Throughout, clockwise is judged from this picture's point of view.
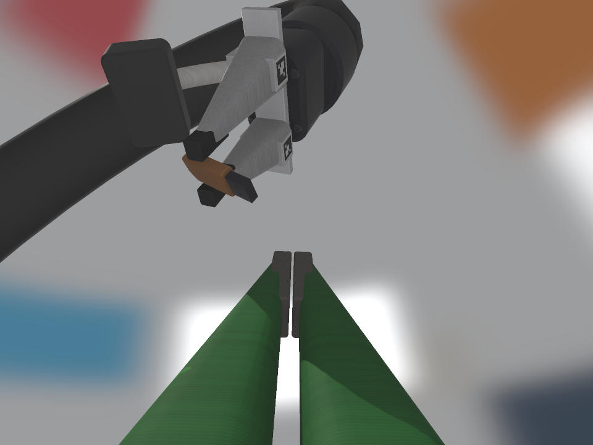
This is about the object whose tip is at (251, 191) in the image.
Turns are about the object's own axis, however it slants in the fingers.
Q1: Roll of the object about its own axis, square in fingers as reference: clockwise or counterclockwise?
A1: Counterclockwise
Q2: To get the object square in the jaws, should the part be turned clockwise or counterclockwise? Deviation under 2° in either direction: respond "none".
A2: Clockwise
